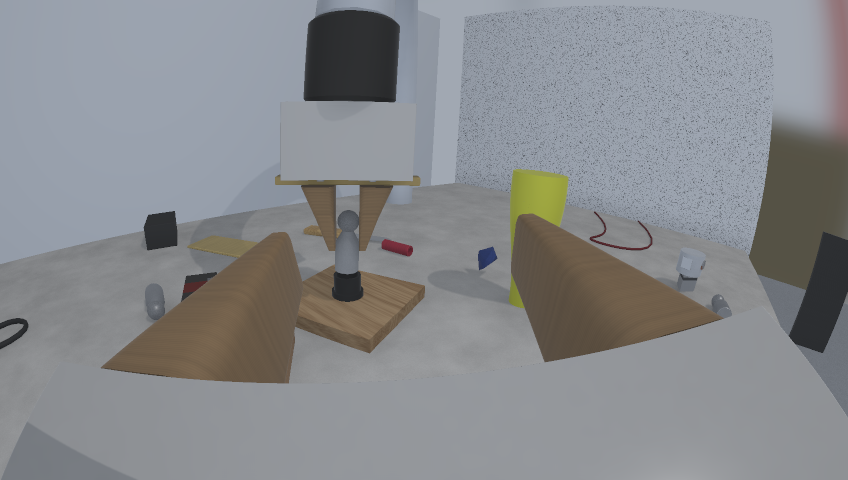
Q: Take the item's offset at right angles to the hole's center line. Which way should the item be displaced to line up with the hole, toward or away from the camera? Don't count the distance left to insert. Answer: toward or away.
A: away

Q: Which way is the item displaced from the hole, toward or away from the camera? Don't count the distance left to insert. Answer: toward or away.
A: toward

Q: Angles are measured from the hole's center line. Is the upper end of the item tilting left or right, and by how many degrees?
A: Right, 2.8 degrees
